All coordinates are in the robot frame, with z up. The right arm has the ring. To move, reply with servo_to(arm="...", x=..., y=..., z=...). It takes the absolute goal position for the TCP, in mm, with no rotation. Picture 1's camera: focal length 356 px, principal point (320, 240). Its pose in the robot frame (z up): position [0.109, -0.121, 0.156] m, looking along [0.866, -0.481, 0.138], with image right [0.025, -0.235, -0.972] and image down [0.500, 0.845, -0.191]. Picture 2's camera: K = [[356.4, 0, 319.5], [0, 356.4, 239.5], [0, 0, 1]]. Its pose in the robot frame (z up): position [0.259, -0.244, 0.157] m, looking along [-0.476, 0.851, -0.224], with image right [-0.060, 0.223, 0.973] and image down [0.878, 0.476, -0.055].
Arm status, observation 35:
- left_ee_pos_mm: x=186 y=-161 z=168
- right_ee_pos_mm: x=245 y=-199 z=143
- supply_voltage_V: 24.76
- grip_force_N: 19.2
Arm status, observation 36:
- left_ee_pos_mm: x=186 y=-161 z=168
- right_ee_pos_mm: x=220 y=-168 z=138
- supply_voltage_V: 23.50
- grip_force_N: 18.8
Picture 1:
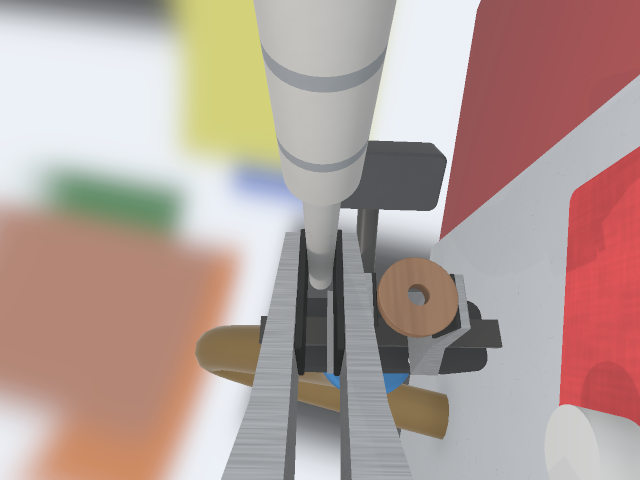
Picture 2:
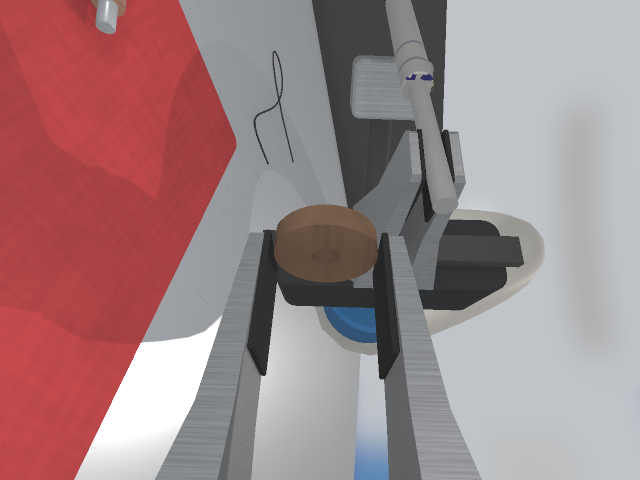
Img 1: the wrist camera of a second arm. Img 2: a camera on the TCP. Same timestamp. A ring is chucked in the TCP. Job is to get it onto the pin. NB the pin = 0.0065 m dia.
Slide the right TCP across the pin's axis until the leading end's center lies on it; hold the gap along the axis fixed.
servo_to(arm="right", x=219, y=-163, z=169)
